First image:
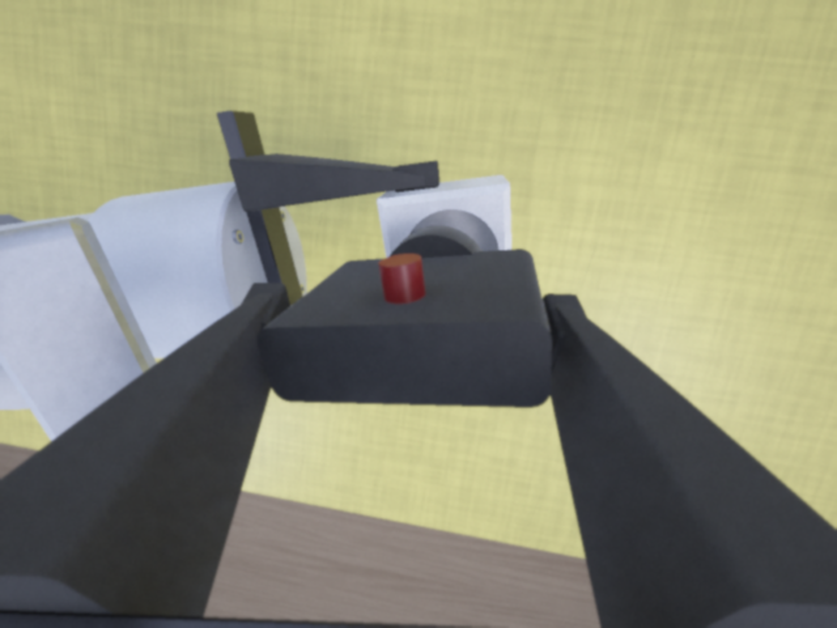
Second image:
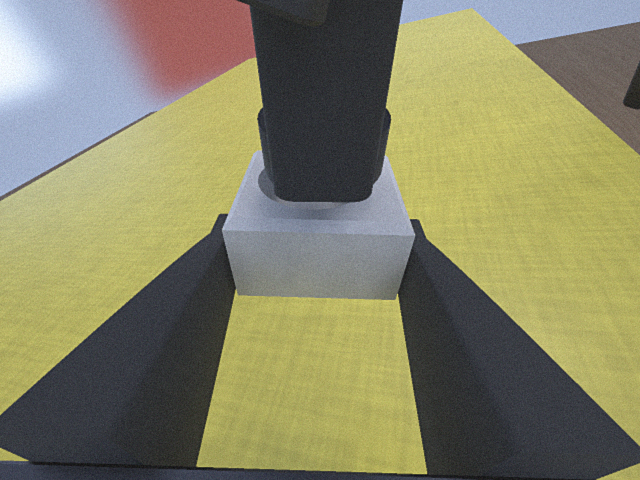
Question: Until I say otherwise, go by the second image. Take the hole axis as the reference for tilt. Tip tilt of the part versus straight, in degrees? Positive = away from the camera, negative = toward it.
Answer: +5.5°
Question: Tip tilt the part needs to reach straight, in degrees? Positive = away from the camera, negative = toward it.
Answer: -5.5°
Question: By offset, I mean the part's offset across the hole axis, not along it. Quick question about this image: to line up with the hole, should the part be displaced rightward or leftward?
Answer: It should be displaced leftward.
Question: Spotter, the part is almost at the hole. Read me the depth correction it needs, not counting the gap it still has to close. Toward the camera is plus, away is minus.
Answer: -4.0 mm
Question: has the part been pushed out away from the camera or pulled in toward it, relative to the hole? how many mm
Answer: pulled in toward the camera, 4.0 mm
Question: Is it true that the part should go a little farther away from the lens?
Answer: Yes
